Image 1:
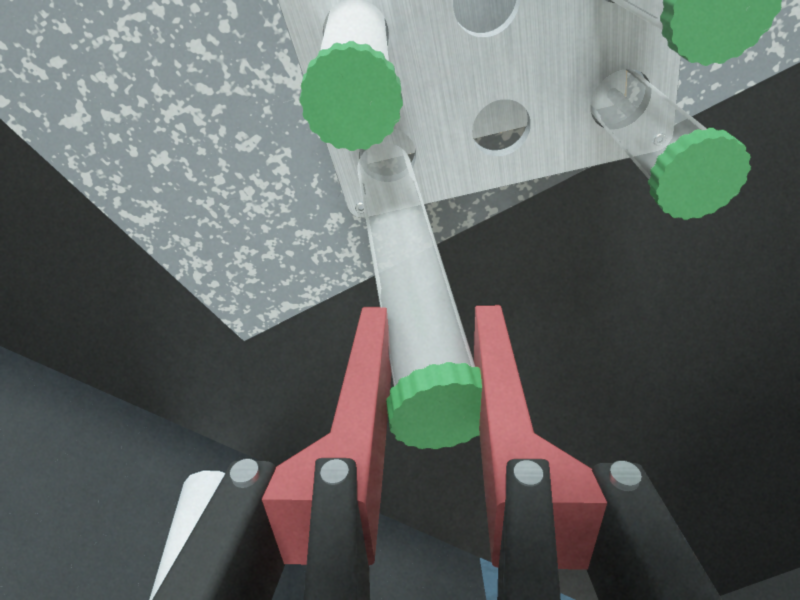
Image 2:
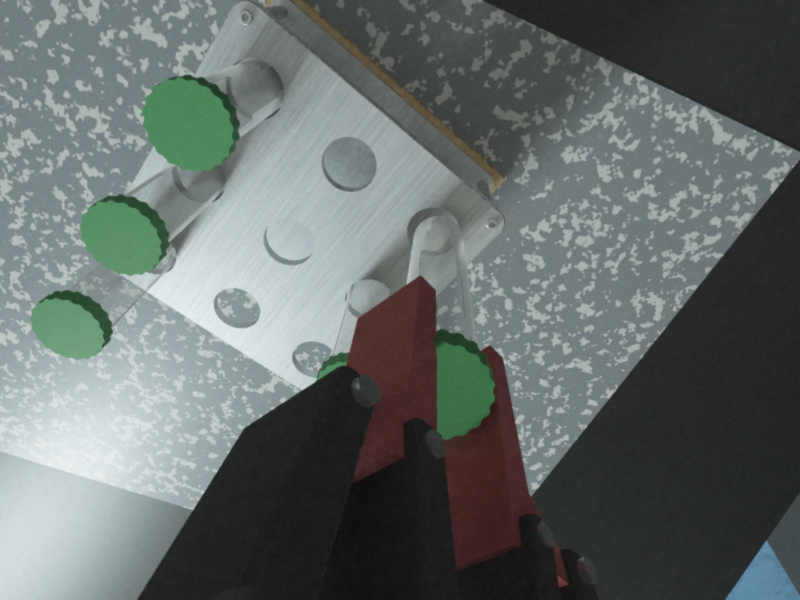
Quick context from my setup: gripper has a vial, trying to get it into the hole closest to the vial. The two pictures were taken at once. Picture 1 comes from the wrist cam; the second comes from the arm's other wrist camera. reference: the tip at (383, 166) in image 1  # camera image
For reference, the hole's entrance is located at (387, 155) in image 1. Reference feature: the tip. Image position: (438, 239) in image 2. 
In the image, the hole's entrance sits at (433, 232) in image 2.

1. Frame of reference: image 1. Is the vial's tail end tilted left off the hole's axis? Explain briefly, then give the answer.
Tip at (383, 166)
50 mm back along its center line: (403, 249)
If it were straight, that would be at (387, 242)
The difference has a component of 15.9 px right
At about 3.38 px/mm, that's 15.9 / 3.38 = 4.7 mm
Its tail end leans asin(4.7 / 50) = 5° that way, so its tip points left
Final answer: No
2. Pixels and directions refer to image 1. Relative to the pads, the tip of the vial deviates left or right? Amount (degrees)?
Left, 10°
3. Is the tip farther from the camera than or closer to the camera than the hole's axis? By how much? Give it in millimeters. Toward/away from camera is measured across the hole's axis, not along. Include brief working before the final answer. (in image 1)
Image 1: tip at (383, 166), hole at (387, 155)
Image 2: tip at (438, 239), hole at (433, 232)
Let g be the gap along the axis, d the offset away from image 1's camera, and s the offset to the right in image 1
s ≈ -1.6 mm
In image 1 it looks 3.7 mm out along the axis: 0.42 g + 0.91 d + 0.01 s = 3.7
In image 2 it looks 2.8 mm out along the axis: 0.39 g - 0.58 d - 0.72 s = 2.8
Solving: g = 6.1 mm, d = 1.3 mm
Final answer: Farther, 1.3 mm
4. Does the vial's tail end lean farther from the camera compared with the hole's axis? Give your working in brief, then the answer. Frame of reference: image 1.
If it were straight, the vial would be seen about 26° from end-on
It's seen about 30° from end-on
Its tail end leans 30 - 26 = 4° farther from the camera, so its tip points closer to the camera
Final answer: Yes
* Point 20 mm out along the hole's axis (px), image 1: (389, 180)
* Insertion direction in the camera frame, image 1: [-0.05, -0.64, 0.77]
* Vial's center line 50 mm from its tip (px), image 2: (437, 286)
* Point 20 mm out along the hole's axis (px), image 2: (432, 253)
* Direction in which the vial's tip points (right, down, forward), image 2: [0.07, -0.39, 0.92]
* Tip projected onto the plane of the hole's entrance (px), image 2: (438, 233)
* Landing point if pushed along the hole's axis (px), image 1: (383, 159)
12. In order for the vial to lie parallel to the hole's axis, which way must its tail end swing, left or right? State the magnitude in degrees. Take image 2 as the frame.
0°
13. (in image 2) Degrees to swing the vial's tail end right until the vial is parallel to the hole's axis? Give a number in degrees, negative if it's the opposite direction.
0
